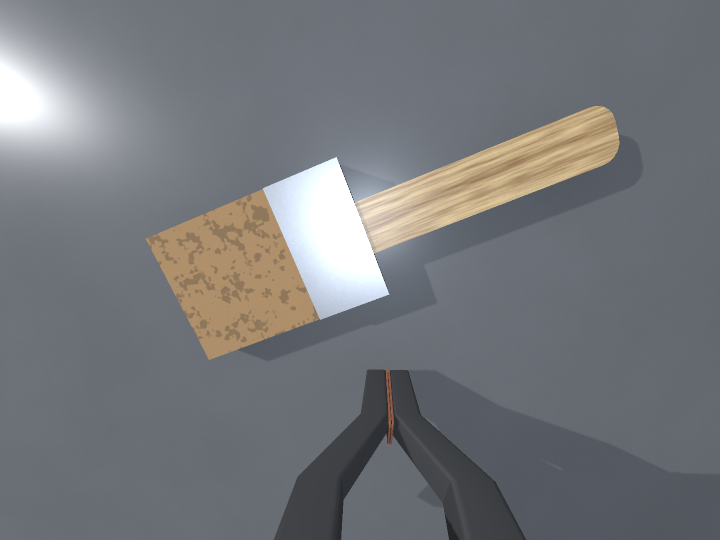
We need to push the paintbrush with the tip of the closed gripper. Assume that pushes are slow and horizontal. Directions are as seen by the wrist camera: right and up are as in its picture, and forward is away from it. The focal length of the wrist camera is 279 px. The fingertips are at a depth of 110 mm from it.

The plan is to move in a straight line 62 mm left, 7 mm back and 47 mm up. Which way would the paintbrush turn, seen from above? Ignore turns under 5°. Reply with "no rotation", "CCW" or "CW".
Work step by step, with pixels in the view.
The push goes from (386, 380) to (219, 259).
In the view, it goes mostly left.
The center of mass is at (343, 235).
The push's line passes below the center of mass.
Pushing left, below the center of mass, turns it clockwise.
Answer: CW
